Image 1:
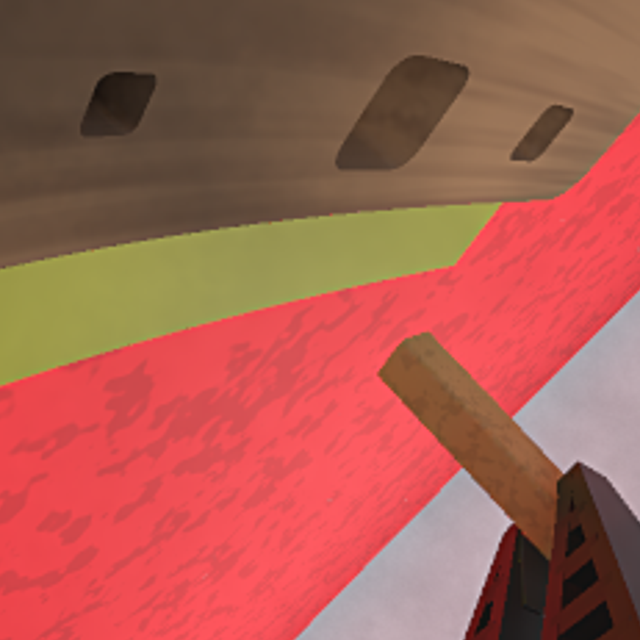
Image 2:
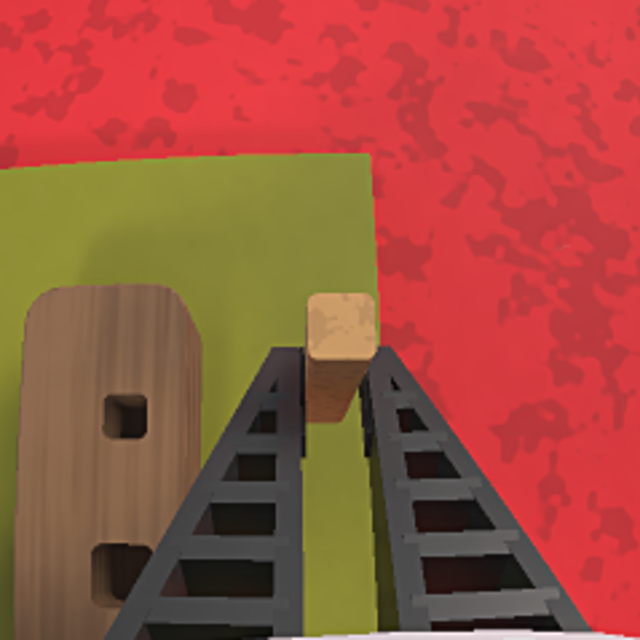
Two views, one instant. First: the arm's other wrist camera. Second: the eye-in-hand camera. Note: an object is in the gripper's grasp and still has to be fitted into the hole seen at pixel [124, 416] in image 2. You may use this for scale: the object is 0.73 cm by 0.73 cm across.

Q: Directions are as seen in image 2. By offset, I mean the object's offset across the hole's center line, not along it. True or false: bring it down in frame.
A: True

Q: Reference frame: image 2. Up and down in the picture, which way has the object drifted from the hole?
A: Up

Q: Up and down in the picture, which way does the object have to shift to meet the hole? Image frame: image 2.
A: Down

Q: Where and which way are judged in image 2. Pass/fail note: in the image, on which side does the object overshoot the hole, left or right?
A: Right

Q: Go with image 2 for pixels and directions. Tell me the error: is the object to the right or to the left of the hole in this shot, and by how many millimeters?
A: To the right, 35.4 millimeters

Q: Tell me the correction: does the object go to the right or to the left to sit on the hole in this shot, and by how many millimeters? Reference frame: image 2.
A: To the left, 35.4 millimeters
